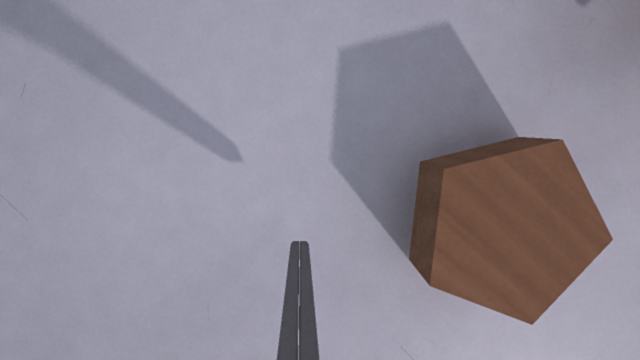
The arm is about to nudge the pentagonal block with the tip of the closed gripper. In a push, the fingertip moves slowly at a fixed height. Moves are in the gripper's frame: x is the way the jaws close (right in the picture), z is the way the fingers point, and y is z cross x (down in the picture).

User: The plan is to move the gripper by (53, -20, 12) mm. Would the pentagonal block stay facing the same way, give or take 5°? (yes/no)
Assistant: no
